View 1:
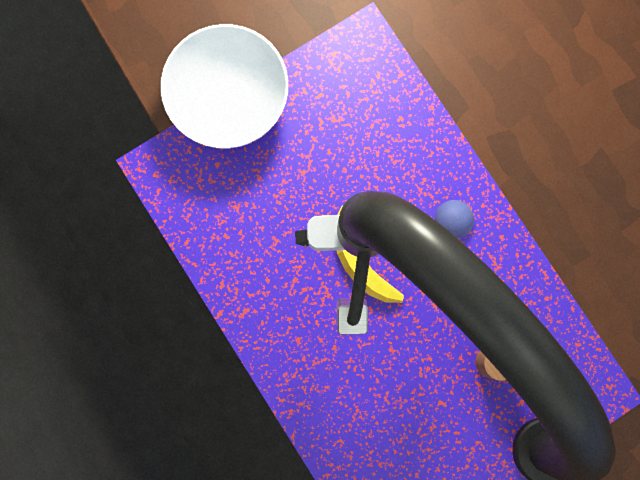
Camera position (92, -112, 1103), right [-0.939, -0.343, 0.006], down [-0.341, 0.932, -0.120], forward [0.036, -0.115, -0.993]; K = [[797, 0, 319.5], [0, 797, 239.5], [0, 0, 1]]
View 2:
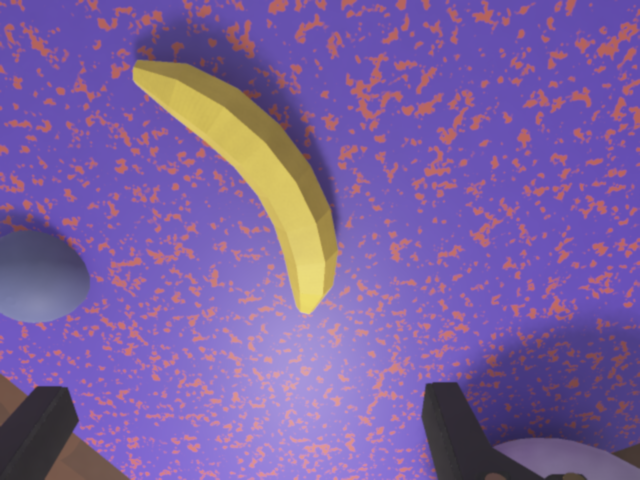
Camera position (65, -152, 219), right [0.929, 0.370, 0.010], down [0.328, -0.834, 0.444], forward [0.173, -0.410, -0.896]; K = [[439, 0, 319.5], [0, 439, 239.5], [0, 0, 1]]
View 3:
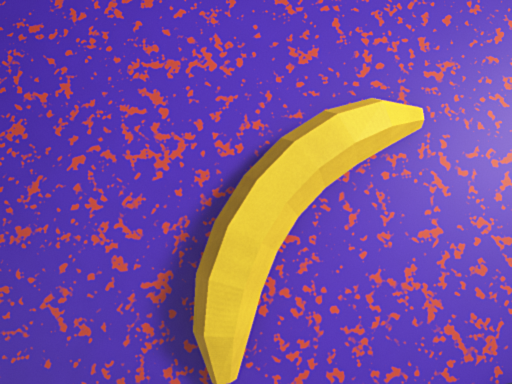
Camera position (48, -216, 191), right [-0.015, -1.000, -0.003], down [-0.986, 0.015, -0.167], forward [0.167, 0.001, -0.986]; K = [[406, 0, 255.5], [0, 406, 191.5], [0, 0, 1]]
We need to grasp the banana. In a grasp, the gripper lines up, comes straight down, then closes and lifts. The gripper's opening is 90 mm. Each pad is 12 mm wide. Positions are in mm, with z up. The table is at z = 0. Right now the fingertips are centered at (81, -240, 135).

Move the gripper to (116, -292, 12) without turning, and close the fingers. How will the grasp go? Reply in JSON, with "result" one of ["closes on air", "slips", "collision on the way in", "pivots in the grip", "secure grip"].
{"result": "slips"}

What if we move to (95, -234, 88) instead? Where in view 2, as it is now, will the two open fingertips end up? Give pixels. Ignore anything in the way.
(182, 295) and (436, 293)

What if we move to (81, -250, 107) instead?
(113, 354) and (390, 351)
